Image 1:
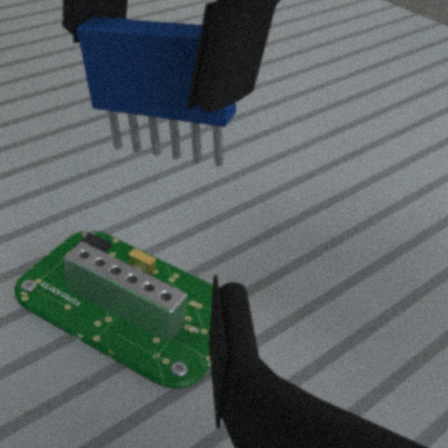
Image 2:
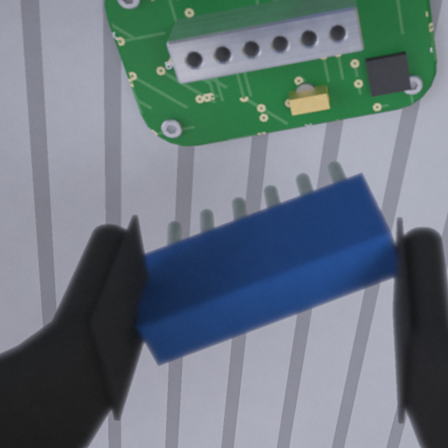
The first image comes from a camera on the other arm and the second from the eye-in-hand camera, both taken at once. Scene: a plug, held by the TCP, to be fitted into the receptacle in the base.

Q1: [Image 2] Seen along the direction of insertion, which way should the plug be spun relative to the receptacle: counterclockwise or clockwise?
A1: It should be spun clockwise.
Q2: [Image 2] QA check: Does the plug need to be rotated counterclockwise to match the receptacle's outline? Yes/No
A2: No
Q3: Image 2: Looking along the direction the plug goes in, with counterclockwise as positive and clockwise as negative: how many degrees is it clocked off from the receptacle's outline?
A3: 7.2°
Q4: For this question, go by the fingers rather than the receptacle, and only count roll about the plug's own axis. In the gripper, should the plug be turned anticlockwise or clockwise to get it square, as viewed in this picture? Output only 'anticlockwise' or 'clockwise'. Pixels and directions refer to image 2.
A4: clockwise
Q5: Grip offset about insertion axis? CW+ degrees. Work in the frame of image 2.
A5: -18.2°
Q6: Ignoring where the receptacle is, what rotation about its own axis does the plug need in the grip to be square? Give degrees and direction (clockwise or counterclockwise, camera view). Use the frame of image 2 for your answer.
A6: 18.2° clockwise
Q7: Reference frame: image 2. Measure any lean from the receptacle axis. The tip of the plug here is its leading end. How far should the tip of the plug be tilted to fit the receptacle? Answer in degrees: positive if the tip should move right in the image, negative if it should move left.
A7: +6.7°
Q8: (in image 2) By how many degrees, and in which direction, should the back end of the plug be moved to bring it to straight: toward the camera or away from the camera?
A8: 7.0°, away from the camera
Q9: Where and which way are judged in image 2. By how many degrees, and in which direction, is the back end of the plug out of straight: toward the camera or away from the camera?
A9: 7.0°, toward the camera
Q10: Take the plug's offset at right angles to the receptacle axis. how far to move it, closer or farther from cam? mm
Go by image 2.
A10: closer, 12 mm
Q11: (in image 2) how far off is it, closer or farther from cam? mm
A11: farther, 12 mm
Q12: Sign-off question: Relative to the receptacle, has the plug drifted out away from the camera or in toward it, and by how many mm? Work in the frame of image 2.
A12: Out away from the camera, 12 mm
